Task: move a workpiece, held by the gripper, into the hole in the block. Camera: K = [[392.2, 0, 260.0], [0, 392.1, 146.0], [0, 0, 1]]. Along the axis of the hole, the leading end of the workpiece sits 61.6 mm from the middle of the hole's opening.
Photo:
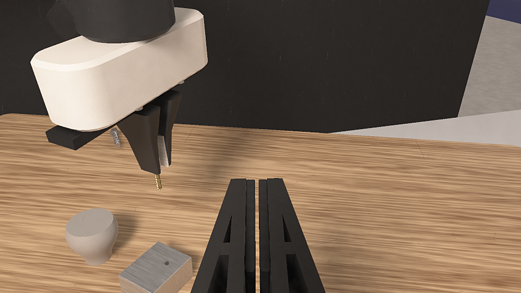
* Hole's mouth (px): (167, 263)
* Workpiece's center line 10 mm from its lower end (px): (157, 175)
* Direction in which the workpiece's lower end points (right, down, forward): [0.02, 0.84, 0.54]
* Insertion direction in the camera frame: [-0.01, 0.88, 0.48]
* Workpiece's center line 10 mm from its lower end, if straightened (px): (157, 174)
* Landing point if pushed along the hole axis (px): (169, 261)
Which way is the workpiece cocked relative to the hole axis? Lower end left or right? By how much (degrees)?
Right, 3 degrees
